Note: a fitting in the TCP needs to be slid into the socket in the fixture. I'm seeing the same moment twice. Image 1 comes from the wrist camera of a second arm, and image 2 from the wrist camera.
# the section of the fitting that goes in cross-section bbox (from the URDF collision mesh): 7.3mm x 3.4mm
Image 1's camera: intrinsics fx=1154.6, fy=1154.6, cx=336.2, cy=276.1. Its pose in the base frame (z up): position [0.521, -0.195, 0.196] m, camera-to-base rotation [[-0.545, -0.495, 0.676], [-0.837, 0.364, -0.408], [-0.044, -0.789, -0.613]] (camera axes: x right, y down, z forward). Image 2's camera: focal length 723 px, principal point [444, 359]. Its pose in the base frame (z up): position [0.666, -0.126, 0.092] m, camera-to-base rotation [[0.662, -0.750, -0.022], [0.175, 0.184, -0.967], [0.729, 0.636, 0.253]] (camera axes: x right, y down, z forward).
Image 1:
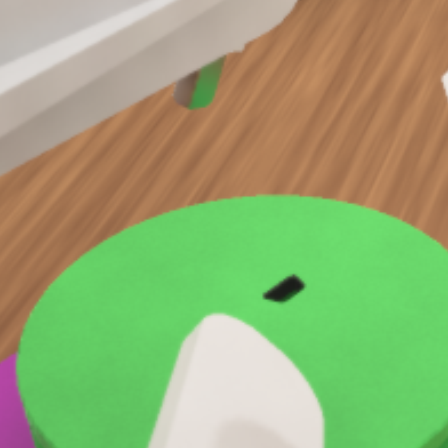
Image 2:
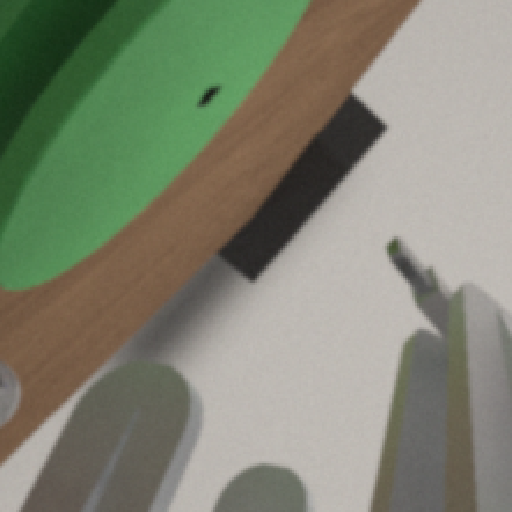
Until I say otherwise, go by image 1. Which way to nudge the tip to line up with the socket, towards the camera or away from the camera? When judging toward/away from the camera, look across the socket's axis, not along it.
Away
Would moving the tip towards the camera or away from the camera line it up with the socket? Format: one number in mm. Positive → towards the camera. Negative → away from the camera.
-4.0
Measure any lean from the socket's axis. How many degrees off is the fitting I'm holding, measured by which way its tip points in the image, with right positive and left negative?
-21.4°
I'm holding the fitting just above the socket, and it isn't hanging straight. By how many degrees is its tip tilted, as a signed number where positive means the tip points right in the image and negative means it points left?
-21.4°
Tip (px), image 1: [193, 103]
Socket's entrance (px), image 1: [285, 289]
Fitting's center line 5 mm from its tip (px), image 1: [201, 76]
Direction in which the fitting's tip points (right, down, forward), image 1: [-0.32, 0.80, 0.51]
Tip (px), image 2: [392, 247]
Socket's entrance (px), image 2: [208, 96]
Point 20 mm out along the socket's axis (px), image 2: [292, 171]
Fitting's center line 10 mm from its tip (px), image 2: [422, 283]
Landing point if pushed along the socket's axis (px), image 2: [204, 76]
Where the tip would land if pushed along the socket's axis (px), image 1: [221, 310]
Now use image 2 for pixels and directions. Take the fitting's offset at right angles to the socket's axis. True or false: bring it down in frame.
True
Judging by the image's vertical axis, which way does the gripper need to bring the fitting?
Down
